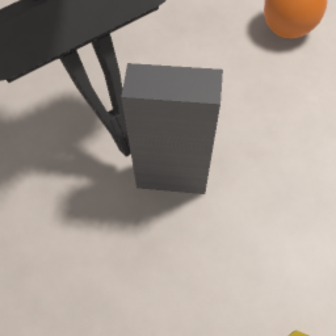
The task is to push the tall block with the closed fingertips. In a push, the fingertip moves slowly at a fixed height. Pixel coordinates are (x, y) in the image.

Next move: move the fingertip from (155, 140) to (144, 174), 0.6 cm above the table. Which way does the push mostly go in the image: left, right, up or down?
down

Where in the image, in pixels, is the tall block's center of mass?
(172, 139)

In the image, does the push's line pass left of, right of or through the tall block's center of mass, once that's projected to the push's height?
Left of it

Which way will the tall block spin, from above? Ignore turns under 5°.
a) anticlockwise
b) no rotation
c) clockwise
a
